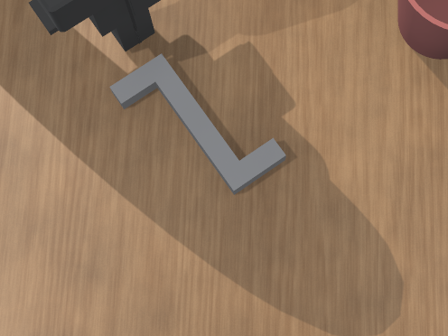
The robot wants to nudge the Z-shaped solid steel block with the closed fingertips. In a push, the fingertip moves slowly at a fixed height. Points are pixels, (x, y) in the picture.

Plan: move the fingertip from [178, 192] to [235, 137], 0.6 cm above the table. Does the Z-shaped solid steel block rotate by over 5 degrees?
Yes
